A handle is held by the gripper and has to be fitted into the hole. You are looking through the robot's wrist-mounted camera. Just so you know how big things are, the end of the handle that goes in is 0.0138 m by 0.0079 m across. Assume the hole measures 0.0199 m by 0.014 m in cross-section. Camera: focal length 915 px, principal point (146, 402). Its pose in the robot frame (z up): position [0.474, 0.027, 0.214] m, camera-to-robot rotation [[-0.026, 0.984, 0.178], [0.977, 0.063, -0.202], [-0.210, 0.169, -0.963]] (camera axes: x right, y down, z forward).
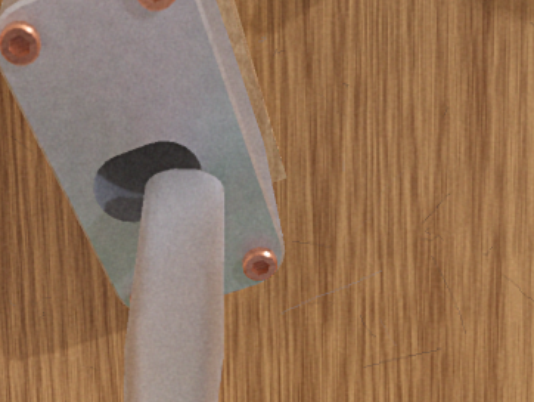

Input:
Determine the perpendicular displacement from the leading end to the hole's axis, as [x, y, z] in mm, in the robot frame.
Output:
[0.7, -6.5, 1.1]
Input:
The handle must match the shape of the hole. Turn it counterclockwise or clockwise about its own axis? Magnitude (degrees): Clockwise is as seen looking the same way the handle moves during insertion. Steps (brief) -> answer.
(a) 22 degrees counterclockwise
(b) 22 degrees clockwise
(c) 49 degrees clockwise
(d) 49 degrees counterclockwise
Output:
Across its leading end, its midline runs from (162, 180) to (208, 181)
Matched to the hole, that would run from (163, 188) to (206, 174)
So it's rolled about 22° clockwise
Answer: a
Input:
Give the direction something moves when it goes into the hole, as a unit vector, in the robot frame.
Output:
[-0.54, -0.19, -0.82]
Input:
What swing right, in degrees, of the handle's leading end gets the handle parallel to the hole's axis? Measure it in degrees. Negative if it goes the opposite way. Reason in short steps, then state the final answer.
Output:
Leading end at (185, 181)
50 mm back along its center line: (173, 363)
If it were straight, that would be at (197, 367)
The difference has a component of 24.3 px left
At about 7.29 px/mm, that's 24.3 / 7.29 = 3.3 mm
Its back end leans asin(3.3 / 50) = 4° that way, so its leading end points right
Answer: -4
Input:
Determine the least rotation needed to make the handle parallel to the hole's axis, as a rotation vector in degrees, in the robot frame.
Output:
[-3, 1, 2]
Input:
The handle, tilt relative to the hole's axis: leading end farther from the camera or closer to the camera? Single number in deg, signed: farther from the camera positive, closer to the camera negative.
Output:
1
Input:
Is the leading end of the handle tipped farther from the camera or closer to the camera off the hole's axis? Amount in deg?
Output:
Farther, 1 degree
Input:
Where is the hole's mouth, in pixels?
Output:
(147, 182)
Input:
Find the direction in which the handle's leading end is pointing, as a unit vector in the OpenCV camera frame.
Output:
[0.06, -0.68, 0.73]
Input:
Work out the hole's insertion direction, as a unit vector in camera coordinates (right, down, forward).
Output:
[0.00, -0.69, 0.73]
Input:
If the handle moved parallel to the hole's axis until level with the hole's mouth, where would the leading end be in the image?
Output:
(184, 179)
